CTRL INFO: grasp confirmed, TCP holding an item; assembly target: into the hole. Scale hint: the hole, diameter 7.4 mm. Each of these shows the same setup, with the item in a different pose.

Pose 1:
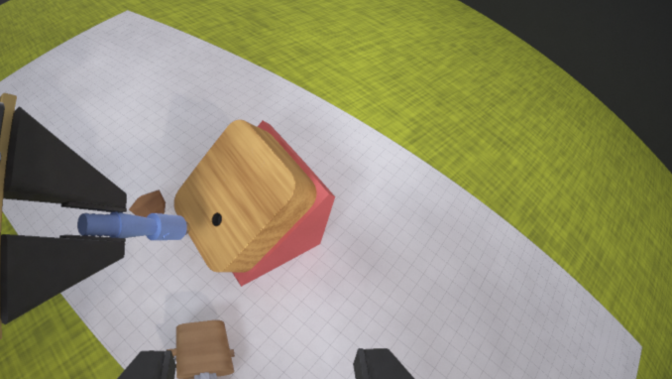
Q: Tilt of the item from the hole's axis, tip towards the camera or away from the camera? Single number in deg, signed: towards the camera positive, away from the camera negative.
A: -1.2
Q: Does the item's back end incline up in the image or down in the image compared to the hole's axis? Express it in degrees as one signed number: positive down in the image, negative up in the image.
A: 3.3

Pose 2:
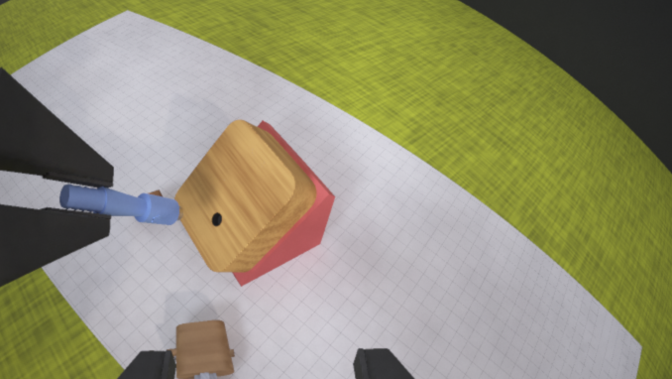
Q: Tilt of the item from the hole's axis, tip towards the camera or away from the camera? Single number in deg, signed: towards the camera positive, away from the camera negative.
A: 0.0
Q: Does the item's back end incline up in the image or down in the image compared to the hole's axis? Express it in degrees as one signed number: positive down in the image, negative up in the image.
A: 0.0

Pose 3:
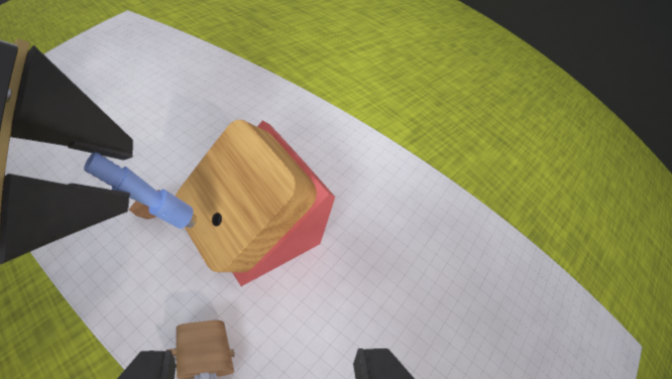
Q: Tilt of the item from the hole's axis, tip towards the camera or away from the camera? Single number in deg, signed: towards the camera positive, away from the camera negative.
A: 10.4
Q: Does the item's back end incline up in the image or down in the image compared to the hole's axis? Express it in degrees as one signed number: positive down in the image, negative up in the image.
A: -18.6

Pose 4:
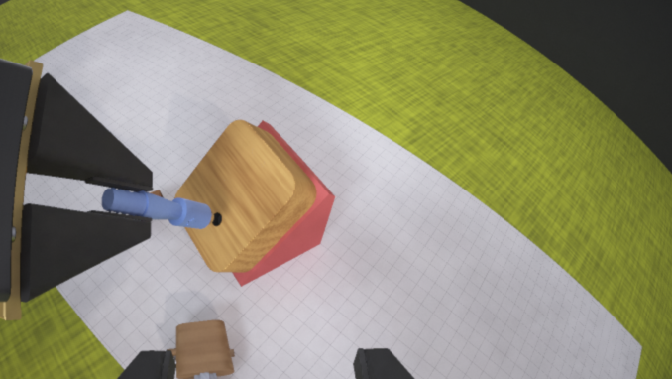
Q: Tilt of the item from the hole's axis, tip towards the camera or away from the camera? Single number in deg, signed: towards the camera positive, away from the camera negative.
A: -1.4
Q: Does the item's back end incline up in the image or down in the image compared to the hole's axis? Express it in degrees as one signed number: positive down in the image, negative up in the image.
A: -0.9

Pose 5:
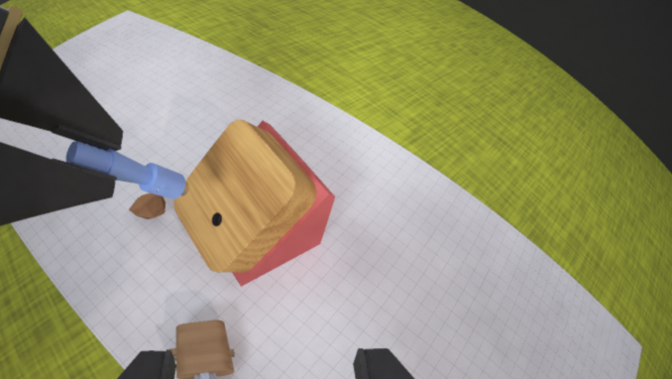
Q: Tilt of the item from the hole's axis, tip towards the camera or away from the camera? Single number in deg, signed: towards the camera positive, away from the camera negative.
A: 1.2
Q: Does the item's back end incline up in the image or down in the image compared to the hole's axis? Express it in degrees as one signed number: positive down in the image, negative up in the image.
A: -4.4

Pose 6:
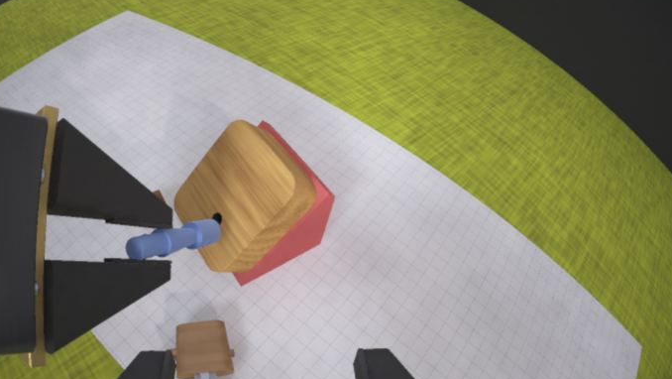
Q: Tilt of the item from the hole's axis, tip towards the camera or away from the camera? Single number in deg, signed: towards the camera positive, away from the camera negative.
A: -10.8
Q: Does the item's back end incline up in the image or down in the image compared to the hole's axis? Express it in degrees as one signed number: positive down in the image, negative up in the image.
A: 10.8

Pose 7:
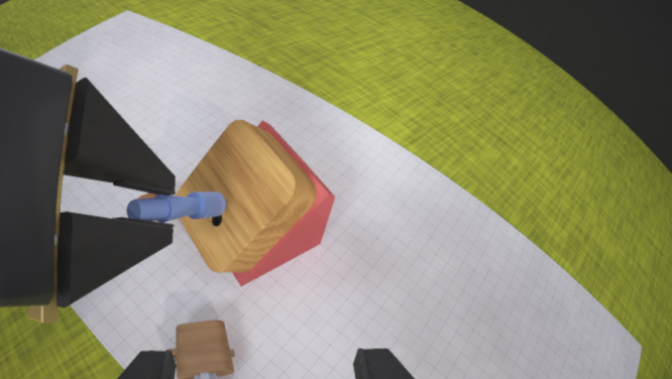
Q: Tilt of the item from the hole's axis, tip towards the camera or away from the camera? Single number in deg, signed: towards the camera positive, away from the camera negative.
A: -6.2
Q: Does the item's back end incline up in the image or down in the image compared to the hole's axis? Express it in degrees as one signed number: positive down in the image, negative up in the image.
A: 9.8

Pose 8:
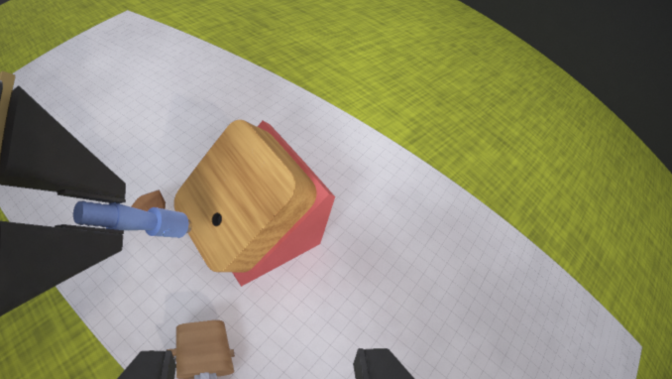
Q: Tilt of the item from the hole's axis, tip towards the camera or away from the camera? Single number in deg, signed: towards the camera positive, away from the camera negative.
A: 0.0
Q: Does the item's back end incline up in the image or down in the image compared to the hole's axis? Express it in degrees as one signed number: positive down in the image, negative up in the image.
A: 0.0
